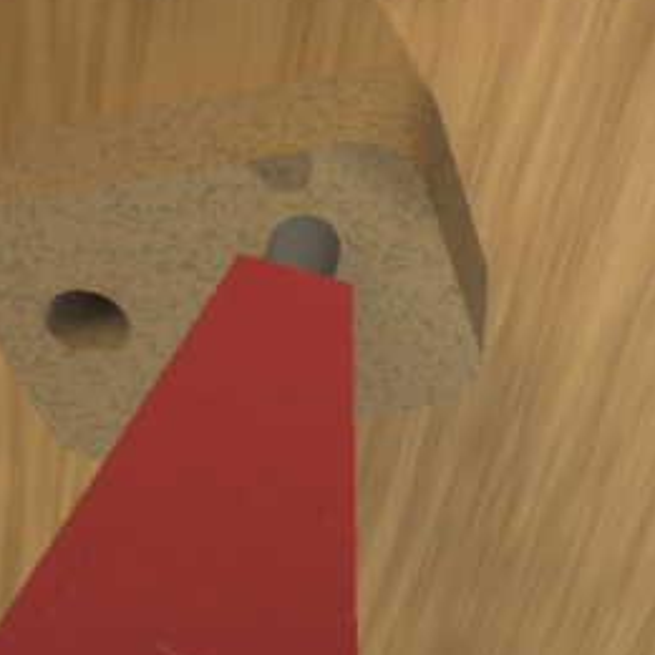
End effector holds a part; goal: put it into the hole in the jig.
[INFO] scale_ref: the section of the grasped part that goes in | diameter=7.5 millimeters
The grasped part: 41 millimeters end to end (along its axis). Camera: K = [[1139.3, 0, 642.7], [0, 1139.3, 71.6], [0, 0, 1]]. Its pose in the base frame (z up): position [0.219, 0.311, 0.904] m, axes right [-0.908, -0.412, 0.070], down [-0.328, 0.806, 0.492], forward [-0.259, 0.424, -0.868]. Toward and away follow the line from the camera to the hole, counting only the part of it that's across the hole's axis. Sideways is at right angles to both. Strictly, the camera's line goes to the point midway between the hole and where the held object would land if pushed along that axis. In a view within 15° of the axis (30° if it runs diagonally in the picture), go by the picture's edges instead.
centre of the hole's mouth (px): [83, 325]
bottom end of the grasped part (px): [311, 225]
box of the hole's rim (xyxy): [40, 294, 125, 355]
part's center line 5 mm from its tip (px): [300, 260]
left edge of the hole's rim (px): [42, 312]
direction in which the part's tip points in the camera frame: [0.00, -0.63, 0.78]
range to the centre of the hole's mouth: 14.7 cm
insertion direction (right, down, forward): [-0.07, -0.49, 0.87]
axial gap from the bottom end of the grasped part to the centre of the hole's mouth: 2.9 mm
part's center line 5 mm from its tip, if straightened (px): [302, 254]
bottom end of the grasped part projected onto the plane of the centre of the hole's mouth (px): [316, 209]
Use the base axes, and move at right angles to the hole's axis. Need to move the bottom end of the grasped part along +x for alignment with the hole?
yes
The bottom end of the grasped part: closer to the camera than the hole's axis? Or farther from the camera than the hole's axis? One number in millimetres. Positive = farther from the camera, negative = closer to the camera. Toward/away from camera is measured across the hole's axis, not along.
-26.2
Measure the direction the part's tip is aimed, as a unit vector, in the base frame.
[0.00, -0.17, -0.98]
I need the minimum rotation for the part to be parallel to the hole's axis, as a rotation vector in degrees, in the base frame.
[10, 0, 0]
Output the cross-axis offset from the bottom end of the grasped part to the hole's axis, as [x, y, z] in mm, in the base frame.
[19.6, 25.2, 0.0]
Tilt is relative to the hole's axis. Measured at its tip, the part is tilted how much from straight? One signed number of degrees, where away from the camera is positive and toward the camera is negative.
-10°
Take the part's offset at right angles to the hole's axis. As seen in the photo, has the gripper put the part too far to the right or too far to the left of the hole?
It has put it too far to the right.
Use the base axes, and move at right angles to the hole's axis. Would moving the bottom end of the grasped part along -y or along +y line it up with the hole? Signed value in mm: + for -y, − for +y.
-25.2
